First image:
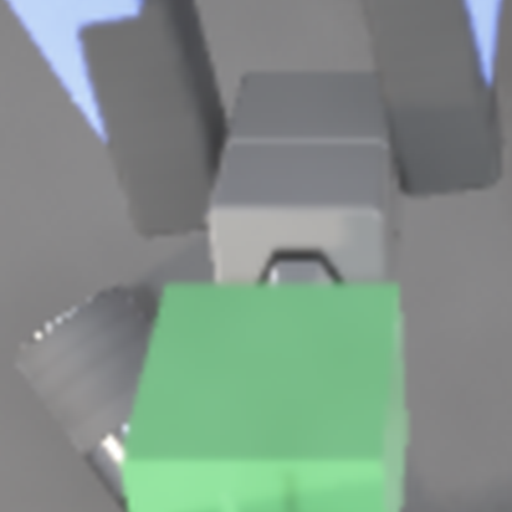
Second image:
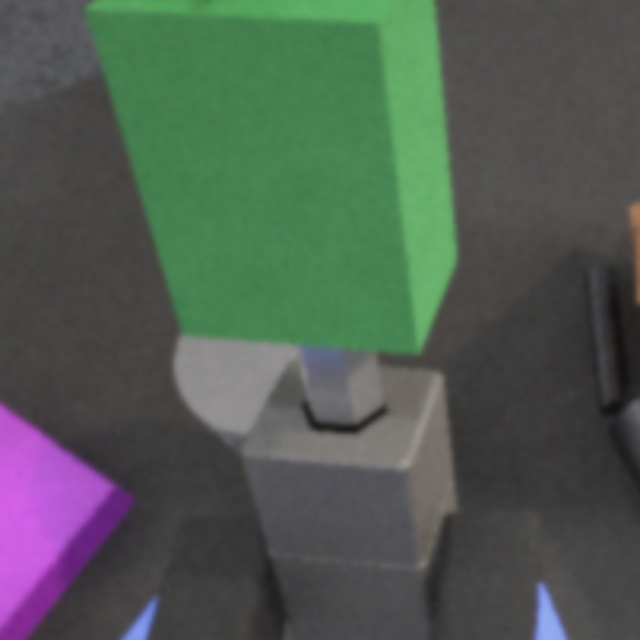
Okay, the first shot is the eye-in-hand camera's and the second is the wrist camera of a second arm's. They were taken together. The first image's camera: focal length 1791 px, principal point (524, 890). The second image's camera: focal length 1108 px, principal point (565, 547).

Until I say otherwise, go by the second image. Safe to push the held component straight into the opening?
Yes. It's lined up and straight, so slide it straight in.
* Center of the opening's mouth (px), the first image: (301, 285)
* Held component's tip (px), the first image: (302, 291)
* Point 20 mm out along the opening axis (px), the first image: (277, 434)
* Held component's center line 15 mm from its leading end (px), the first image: (283, 400)
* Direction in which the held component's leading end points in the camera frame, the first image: [0.00, -0.75, 0.67]
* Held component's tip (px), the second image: (345, 403)
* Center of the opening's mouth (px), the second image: (344, 408)
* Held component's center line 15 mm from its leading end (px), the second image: (313, 229)
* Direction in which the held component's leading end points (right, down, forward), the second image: [0.01, 0.71, 0.71]
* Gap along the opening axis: 0.2 mm
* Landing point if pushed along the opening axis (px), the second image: (345, 404)
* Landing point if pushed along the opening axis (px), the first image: (302, 290)

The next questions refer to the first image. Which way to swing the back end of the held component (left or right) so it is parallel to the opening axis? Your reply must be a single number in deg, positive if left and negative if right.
0
